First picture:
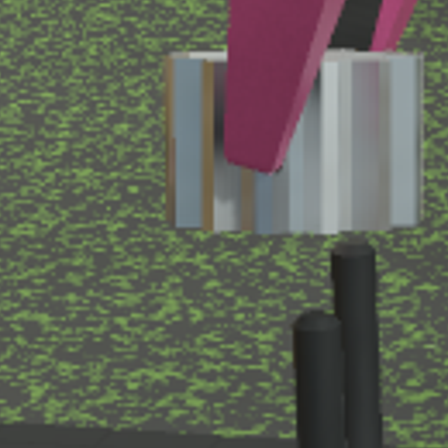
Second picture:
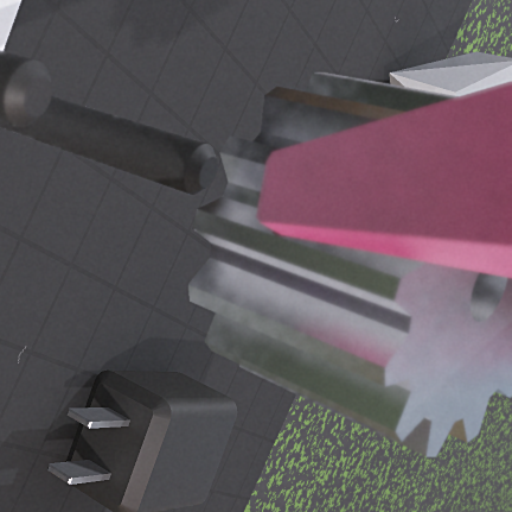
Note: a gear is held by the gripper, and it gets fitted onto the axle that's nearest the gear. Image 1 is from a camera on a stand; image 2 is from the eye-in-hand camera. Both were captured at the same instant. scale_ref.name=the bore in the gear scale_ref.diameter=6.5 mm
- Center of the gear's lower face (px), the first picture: [294, 220]
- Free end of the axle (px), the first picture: [316, 314]
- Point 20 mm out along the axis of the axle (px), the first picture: [309, 161]
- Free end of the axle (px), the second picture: [208, 172]
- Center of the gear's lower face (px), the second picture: [291, 223]
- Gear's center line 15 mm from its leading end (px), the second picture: [426, 267]
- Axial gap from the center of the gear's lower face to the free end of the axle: 11.9 mm
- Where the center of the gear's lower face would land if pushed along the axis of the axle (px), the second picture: [195, 190]
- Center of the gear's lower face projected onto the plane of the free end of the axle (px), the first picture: [297, 311]
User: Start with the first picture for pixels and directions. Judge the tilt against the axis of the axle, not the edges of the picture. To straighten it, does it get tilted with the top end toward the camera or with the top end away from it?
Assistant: Top toward
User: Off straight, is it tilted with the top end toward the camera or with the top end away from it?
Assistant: Top away
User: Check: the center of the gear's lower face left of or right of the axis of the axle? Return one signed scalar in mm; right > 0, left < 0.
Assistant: -2.3
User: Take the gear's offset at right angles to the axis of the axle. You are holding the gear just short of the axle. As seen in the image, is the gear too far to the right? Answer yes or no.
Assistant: No
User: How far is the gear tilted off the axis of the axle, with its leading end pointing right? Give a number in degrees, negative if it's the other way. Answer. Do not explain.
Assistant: -2
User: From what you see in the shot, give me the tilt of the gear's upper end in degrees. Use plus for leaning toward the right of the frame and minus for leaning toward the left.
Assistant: 2°
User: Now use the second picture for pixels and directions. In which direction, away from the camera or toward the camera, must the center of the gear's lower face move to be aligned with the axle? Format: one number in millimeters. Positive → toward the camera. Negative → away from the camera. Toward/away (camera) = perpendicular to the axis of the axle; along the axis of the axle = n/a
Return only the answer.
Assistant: -1.4
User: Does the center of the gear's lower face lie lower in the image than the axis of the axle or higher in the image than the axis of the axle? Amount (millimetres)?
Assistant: Lower, 2.5 mm
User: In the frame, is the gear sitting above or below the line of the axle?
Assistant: Below
